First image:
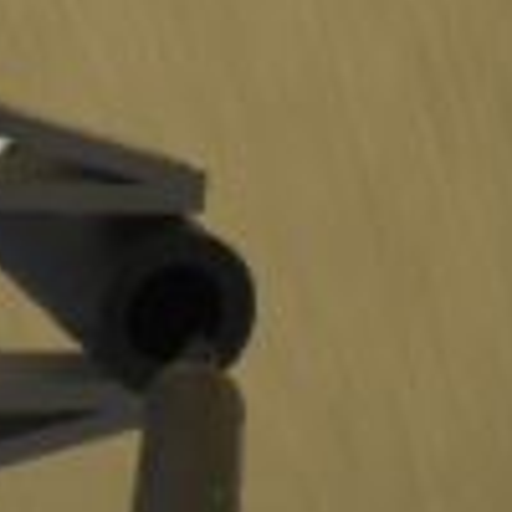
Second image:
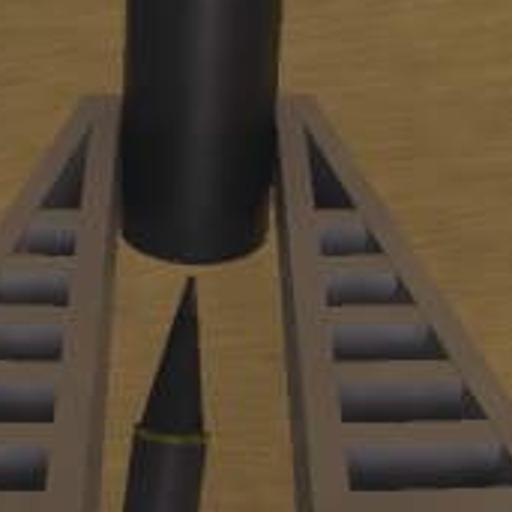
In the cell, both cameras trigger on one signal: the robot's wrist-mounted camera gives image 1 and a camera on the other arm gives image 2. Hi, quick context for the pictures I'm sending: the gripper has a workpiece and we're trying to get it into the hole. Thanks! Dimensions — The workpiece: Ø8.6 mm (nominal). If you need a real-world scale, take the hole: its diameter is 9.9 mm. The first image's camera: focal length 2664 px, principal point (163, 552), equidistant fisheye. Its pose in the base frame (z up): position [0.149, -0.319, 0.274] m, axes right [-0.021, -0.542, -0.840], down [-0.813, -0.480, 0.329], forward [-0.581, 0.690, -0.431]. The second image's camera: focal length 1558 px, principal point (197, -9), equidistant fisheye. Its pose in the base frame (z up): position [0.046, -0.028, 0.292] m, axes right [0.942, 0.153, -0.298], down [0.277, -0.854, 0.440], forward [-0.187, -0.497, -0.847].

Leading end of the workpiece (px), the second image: (192, 276)
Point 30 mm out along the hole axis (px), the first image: (308, 426)
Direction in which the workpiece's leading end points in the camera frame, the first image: [0.04, -0.43, 0.90]
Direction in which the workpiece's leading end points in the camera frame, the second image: [0.13, -0.99, 0.11]
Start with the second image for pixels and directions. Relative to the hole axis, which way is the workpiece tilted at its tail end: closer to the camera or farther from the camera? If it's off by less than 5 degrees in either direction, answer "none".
Closer
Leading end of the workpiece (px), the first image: (201, 334)
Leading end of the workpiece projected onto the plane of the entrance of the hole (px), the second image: (194, 232)
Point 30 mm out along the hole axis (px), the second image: (183, 454)
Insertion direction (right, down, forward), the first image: [-0.37, -0.39, 0.85]
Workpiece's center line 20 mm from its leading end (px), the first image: (194, 418)
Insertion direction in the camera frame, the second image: [0.04, -0.96, -0.29]
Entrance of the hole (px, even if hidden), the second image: (193, 232)
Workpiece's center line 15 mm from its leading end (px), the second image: (174, 405)
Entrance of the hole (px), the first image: (177, 316)
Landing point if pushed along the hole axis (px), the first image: (179, 316)
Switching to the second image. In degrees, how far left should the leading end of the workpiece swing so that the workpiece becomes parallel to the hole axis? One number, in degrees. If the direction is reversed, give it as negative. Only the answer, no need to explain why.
+5
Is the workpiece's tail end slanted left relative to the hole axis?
Yes
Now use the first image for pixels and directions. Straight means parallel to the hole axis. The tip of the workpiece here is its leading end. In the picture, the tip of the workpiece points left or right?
right
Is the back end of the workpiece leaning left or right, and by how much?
Left, 24°
